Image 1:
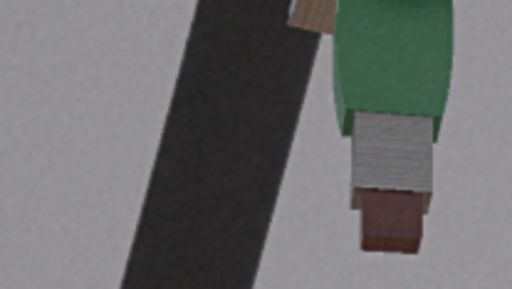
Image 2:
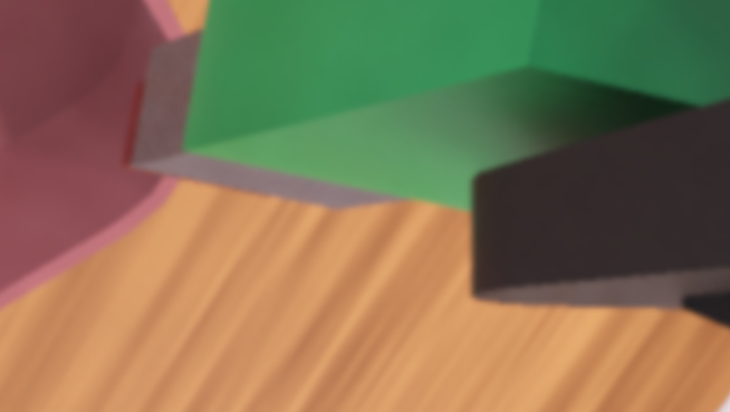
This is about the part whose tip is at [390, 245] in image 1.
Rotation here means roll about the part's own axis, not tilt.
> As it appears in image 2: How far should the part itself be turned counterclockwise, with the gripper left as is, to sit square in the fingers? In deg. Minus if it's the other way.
10
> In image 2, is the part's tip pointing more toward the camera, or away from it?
away
